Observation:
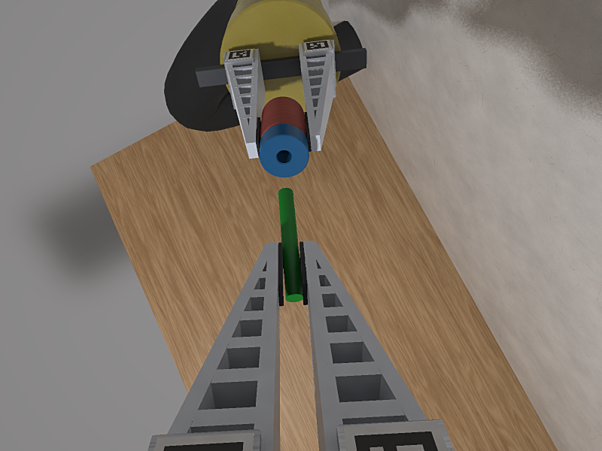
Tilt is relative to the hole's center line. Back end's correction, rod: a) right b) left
b
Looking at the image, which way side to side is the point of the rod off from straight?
Left
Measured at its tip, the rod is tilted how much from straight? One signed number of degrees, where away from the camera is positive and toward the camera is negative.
-13°
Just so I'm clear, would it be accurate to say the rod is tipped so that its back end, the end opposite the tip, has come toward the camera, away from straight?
No
